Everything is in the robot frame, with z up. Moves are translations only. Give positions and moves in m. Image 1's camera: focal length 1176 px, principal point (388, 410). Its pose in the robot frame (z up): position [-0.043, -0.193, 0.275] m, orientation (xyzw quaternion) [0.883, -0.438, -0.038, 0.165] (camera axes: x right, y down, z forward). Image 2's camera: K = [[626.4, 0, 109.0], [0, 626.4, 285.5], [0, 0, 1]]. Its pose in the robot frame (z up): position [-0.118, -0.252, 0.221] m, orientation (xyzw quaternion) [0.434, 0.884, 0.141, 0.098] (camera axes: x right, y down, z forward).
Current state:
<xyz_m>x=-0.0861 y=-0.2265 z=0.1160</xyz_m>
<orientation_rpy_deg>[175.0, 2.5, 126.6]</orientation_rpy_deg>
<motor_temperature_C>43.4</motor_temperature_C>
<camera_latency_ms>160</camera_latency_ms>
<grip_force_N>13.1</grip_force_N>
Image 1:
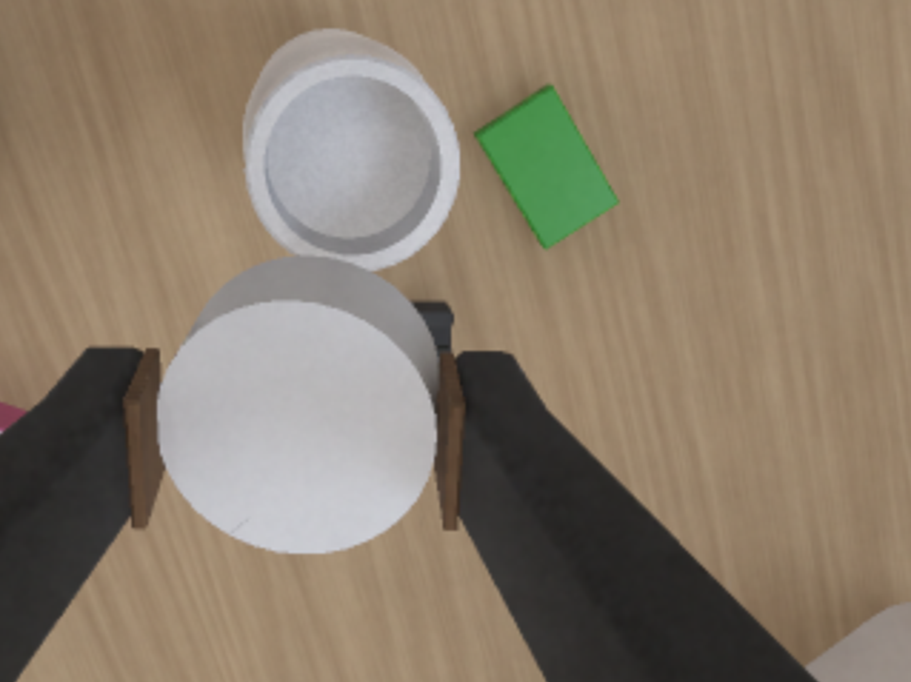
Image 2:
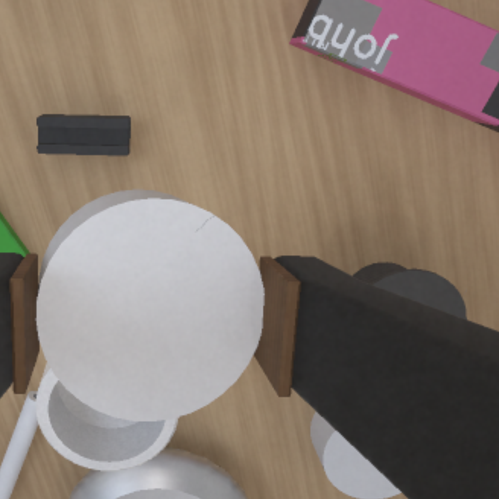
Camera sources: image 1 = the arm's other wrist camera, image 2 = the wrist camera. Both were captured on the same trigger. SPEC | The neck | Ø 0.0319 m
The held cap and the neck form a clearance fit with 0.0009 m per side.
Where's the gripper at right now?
x=-0.0861 y=-0.2265 z=0.1160
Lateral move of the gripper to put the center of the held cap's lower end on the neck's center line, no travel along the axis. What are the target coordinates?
x=-0.0577 y=-0.2128 z=0.1160
